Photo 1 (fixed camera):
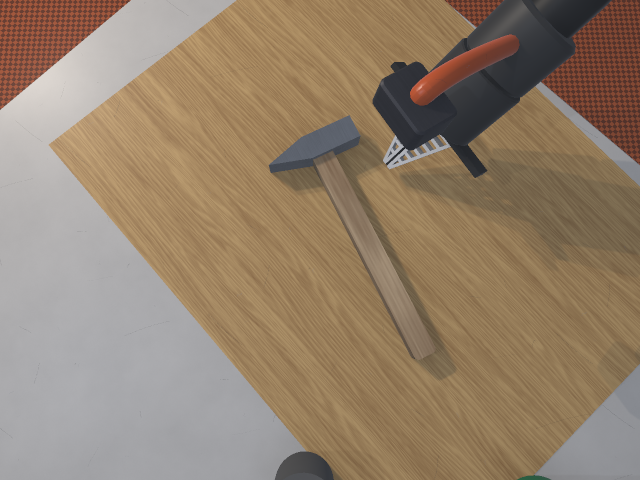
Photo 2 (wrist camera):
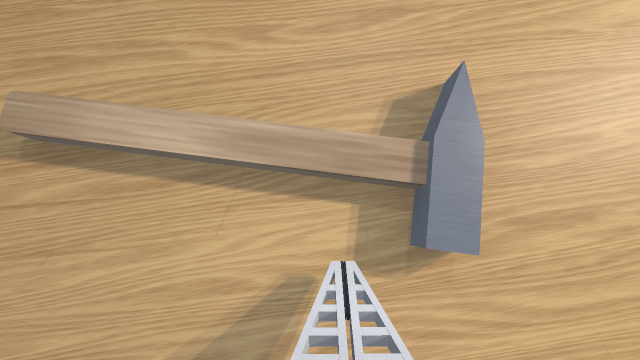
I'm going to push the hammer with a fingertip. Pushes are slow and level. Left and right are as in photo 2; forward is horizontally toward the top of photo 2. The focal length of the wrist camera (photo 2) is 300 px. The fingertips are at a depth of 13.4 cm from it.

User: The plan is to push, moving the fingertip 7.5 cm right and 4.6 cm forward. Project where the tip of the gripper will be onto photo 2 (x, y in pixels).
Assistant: (500, 163)

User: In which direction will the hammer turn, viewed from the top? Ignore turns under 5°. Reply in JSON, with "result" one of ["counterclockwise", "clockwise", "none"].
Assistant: {"result": "counterclockwise"}

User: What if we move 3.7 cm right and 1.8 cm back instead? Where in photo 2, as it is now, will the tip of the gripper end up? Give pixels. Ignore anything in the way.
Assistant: (428, 306)

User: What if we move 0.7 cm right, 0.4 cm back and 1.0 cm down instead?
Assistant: (356, 269)

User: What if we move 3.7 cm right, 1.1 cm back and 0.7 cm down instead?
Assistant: (420, 287)
